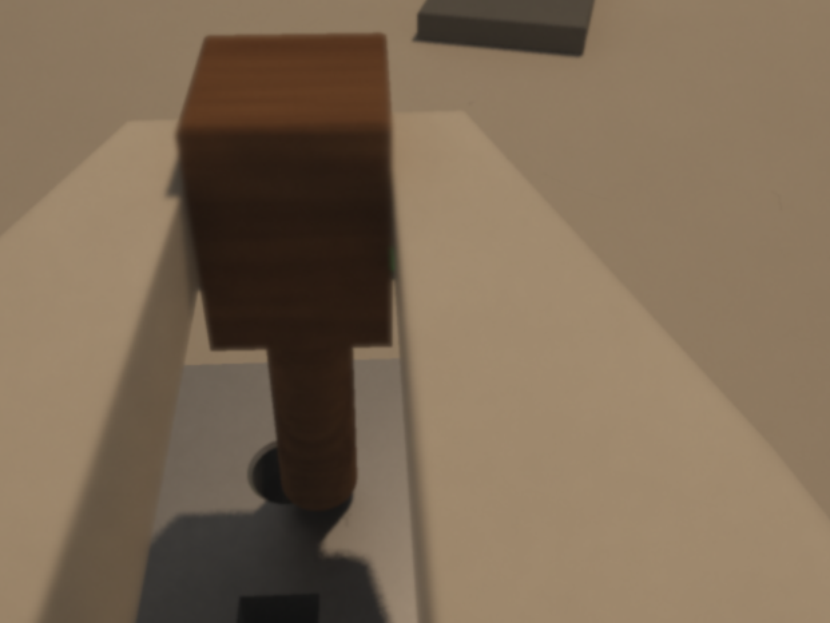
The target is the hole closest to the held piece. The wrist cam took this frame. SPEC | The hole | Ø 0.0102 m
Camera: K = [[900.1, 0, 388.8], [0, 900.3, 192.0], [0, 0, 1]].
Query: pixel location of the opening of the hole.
[289, 469]
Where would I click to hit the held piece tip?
[319, 483]
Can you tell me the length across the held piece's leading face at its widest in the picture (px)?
57
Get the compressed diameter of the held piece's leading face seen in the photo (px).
47
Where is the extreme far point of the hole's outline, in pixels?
[287, 441]
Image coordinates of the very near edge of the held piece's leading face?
[322, 507]
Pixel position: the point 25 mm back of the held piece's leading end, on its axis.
[310, 348]
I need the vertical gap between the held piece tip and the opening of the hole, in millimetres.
1.3
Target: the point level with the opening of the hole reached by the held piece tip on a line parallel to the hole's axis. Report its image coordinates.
[320, 490]
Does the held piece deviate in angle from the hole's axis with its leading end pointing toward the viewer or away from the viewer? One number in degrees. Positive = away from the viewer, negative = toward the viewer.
3
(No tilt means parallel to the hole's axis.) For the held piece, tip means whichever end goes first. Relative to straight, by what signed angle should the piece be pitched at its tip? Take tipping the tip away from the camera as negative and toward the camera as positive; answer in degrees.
+3°
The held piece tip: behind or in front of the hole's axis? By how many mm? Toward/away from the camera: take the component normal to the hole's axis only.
4.1 mm in front
